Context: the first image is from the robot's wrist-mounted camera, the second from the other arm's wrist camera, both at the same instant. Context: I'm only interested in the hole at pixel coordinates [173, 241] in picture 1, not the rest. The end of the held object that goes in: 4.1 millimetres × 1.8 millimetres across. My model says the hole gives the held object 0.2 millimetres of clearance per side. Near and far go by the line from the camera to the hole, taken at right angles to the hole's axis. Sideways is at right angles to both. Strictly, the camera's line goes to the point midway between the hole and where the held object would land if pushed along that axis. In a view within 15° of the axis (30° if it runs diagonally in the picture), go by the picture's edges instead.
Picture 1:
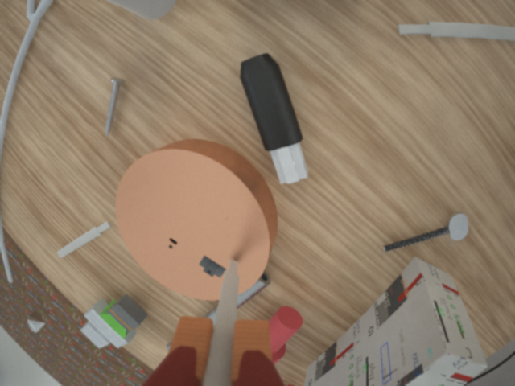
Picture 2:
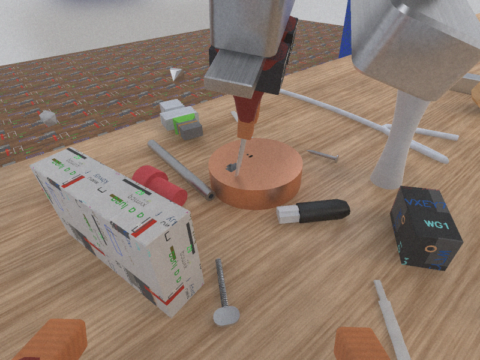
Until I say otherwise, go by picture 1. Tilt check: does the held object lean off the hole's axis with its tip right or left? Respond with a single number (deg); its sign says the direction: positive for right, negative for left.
-4
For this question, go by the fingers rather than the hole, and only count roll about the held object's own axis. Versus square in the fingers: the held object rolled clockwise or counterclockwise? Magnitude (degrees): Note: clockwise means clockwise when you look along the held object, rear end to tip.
Unclear from this view: probably between 32° clockwise and 6° counterclockwise. A closer look or another angle would help.
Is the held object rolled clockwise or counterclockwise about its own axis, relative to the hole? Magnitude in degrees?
Can't tell exactly from this view: probably between 9° clockwise and 28° counterclockwise. I'd look again from closer, or from another side.
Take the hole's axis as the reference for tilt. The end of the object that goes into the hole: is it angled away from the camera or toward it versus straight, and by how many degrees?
Away from the camera, 19°
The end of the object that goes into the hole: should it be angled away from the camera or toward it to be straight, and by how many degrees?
Toward the camera, 19°
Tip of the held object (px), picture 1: (233, 262)
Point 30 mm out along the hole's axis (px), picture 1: (139, 278)
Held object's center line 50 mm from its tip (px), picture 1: (225, 325)
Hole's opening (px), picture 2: (250, 156)
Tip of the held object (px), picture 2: (236, 175)
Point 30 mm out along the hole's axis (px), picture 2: (250, 124)
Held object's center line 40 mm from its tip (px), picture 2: (243, 140)
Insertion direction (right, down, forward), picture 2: [0.03, 0.79, 0.62]
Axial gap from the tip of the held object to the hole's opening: 0.9 mm
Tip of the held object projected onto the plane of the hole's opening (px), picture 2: (236, 175)
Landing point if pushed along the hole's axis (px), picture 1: (234, 260)
